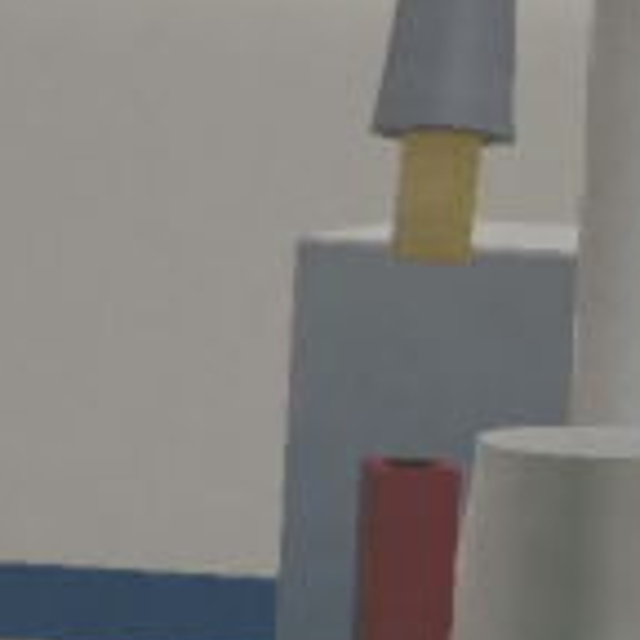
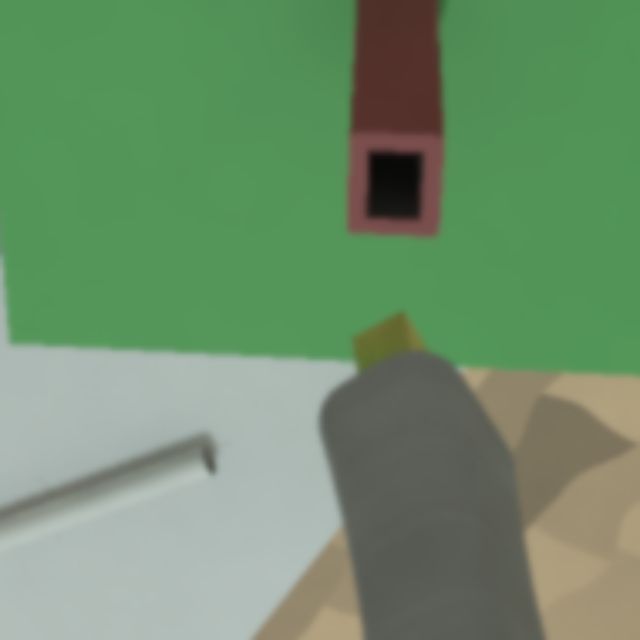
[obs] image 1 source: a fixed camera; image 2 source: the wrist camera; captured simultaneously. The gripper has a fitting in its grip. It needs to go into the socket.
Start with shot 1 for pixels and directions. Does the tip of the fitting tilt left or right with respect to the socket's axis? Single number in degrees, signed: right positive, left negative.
-3

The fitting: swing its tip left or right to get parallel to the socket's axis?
right

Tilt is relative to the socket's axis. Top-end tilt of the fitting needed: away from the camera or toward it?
The top end needs tilting 10° toward the camera.

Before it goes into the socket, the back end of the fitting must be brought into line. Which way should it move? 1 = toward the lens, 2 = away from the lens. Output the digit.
1

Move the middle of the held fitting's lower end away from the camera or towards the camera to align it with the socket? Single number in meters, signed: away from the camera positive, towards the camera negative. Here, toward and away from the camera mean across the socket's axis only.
0.0025

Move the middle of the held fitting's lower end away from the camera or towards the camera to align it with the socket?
away

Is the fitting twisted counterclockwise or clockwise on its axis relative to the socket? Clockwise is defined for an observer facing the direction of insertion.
counterclockwise
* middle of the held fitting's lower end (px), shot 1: (429, 260)
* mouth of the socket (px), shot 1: (409, 464)
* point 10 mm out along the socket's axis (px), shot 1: (413, 388)
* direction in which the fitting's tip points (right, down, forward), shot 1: [-0.07, 0.98, -0.18]
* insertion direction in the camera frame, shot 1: [-0.05, 1.00, 0.00]
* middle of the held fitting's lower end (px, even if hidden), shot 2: (398, 355)
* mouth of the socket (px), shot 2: (394, 185)
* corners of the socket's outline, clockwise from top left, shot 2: (367, 149), (425, 151), (421, 221), (365, 218)
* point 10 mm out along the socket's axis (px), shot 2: (394, 235)
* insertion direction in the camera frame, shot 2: [0.09, -0.46, 0.88]
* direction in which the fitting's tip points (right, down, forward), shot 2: [0.00, -0.31, 0.95]
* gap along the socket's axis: 0.0271 m
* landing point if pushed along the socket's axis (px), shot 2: (398, 205)
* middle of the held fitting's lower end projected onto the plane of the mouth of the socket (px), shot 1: (418, 466)

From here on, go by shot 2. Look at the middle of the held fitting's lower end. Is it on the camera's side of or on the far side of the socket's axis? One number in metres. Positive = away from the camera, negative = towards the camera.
0.0027

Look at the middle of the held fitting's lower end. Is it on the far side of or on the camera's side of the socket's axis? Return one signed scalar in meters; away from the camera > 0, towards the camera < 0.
0.0027
